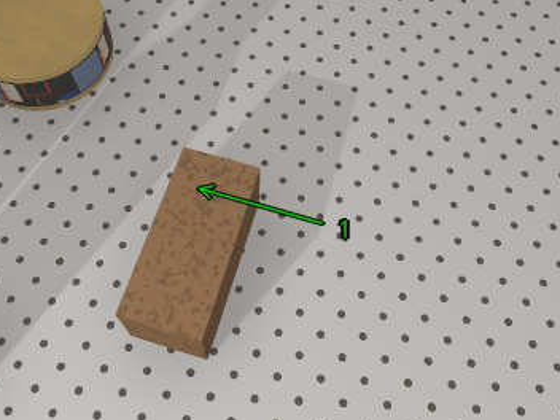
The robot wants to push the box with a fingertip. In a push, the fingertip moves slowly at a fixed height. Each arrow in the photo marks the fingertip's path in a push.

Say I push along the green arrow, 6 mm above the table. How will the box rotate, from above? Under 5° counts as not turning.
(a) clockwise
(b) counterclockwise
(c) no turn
b
